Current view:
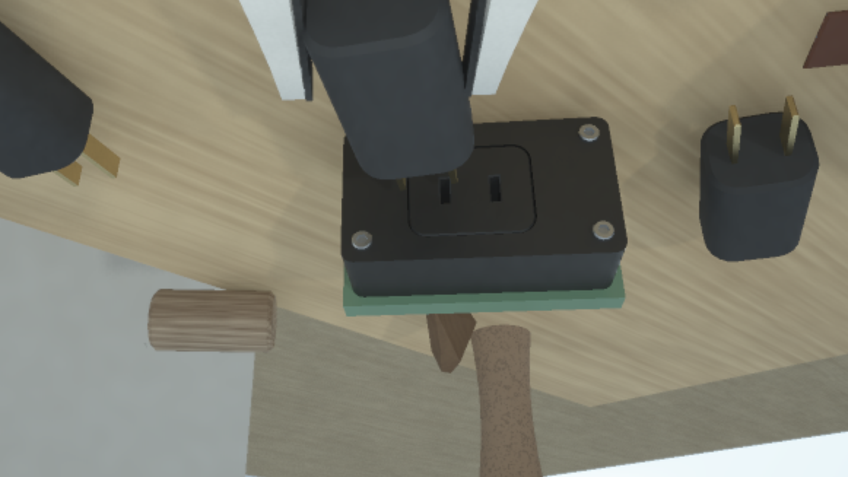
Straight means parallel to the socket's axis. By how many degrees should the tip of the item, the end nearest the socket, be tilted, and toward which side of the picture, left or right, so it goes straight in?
6° to the left
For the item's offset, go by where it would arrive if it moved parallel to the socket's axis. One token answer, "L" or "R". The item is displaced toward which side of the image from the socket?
L
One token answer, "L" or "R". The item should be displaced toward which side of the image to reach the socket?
R
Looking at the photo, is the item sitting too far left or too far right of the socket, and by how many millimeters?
Too far left, 10.3 mm
